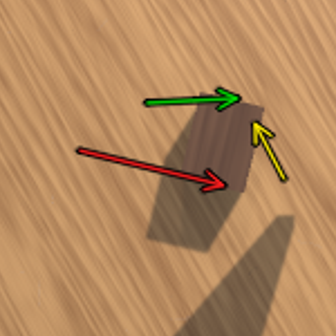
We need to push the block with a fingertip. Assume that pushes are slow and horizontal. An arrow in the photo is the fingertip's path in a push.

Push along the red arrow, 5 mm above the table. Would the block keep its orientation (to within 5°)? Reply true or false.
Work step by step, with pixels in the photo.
The push goes from [79, 150] to [222, 185].
In the photo, it goes mostly right.
The center of mass is at [222, 143].
The push's line passes below the center of mass.
Pushing right, below the center of mass, turns it counterclockwise.
Answer: false
